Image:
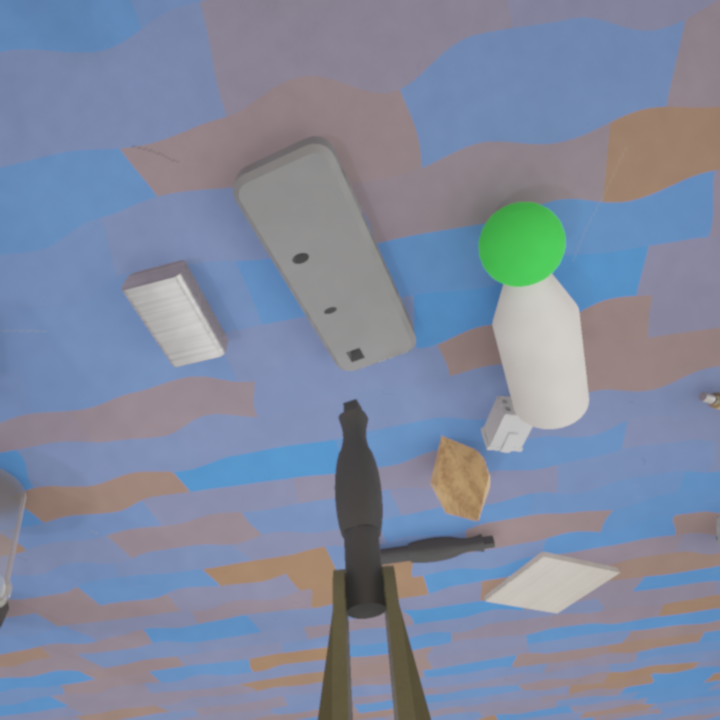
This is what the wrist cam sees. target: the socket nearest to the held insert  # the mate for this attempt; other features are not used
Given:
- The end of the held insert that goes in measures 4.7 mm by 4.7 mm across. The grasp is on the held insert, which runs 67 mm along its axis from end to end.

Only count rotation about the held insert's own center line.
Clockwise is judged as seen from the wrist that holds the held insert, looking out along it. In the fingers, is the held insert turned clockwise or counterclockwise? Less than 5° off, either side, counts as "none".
Counterclockwise
